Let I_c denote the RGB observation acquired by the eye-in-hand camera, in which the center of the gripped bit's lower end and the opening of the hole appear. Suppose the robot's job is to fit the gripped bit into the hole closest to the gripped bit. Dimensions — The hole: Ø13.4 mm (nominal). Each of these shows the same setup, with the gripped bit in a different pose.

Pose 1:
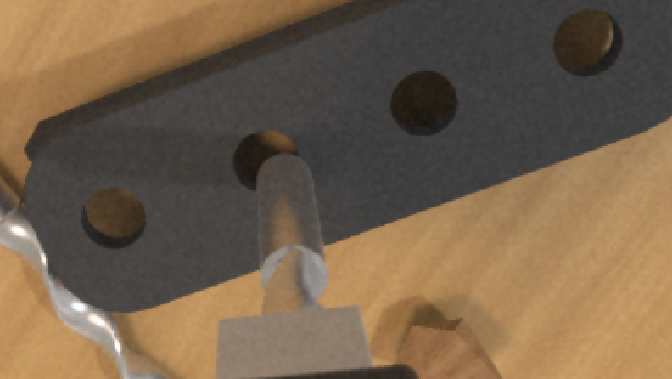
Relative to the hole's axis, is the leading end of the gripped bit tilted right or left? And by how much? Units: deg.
0°
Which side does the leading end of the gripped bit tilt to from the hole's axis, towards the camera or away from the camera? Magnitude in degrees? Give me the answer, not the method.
0°
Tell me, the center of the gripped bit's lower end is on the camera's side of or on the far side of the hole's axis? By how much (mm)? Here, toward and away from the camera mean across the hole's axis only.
Far side, 0.8 mm
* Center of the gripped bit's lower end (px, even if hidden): (284, 178)
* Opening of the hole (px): (266, 162)

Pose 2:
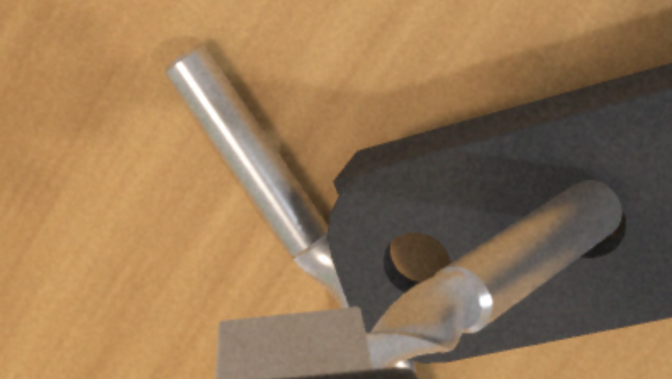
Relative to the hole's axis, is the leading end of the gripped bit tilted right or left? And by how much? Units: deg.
Right, 20°
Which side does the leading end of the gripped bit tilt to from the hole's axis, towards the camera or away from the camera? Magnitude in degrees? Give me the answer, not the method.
Towards, 2°
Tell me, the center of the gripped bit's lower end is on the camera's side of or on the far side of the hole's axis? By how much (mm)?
Camera's side, 4.9 mm
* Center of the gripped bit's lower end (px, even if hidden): (595, 207)
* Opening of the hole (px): (588, 224)

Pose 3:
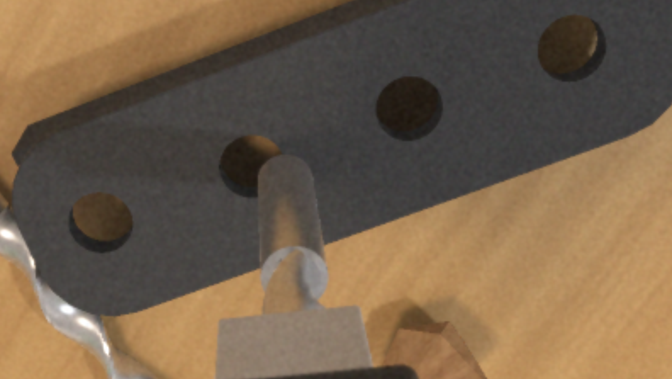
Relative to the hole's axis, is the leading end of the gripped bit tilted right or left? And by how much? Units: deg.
0°
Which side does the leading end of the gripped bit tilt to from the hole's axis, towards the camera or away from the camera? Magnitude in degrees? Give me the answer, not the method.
0°
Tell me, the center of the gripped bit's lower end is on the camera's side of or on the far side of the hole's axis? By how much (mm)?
Camera's side, 0.2 mm
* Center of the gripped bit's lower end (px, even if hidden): (285, 179)
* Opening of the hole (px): (252, 166)

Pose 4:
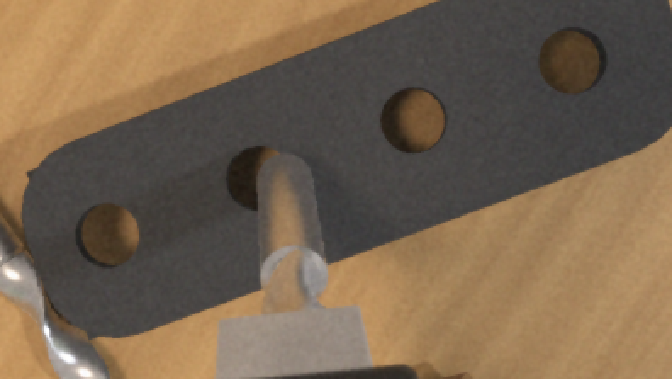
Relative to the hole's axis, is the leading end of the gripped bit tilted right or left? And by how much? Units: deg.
Left, 4°
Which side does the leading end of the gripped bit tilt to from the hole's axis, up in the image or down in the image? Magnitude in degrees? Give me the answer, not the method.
Up, 18°
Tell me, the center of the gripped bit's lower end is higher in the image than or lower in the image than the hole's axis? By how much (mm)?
Higher, 0.2 mm
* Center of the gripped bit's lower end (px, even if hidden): (284, 178)
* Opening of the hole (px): (258, 178)

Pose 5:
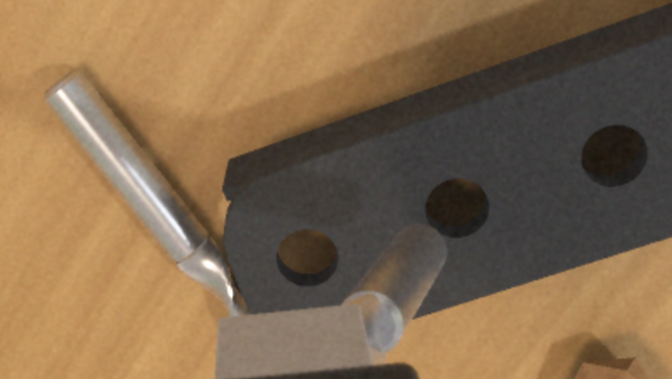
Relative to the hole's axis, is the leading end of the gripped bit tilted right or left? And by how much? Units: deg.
Right, 11°
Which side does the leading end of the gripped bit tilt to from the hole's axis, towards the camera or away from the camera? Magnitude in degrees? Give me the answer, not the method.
Away, 11°
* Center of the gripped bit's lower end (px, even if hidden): (420, 249)
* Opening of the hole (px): (457, 208)

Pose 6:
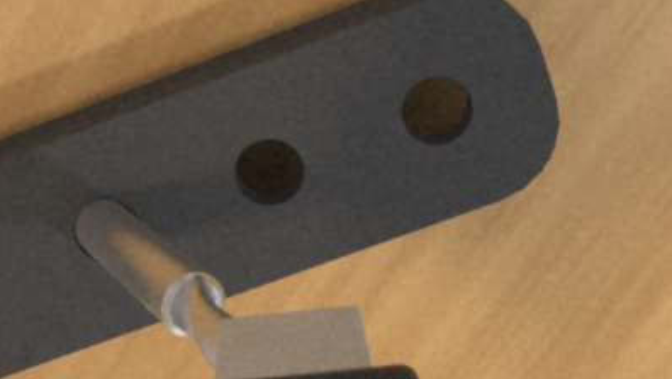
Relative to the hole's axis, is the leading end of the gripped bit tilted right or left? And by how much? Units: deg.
Left, 21°
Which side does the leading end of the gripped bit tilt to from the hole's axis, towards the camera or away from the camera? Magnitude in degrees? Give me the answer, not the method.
Away, 12°
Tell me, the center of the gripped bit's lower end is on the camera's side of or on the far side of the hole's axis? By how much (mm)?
Camera's side, 1.7 mm
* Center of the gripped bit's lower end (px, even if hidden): (101, 225)
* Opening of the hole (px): (108, 231)

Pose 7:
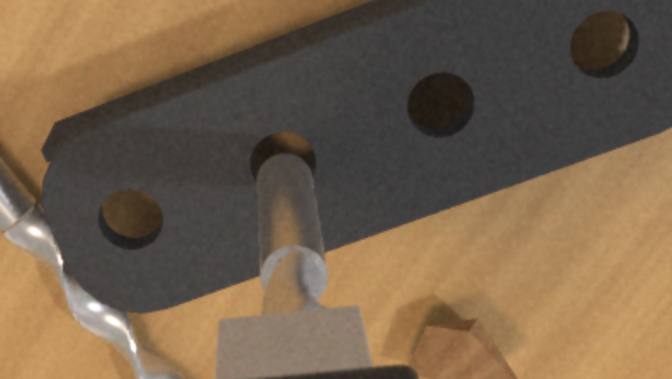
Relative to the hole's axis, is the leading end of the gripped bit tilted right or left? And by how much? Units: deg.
0°
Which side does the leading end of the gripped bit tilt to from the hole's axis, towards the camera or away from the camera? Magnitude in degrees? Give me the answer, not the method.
0°
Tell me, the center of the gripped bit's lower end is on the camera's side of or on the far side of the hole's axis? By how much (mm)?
0.0 mm
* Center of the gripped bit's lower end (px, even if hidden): (284, 178)
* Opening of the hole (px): (283, 163)

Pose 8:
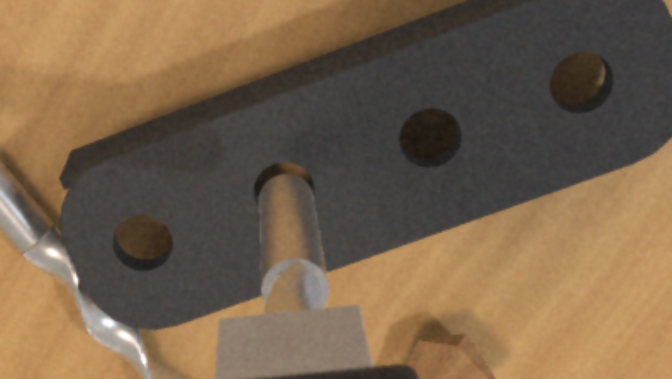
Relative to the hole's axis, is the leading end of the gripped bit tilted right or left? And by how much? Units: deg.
0°
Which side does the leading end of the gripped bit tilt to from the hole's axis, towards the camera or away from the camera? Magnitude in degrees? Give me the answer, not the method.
Away, 2°
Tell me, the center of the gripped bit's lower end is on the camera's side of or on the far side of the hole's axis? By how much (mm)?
Camera's side, 7.6 mm
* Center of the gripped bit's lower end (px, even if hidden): (286, 198)
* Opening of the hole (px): (284, 191)
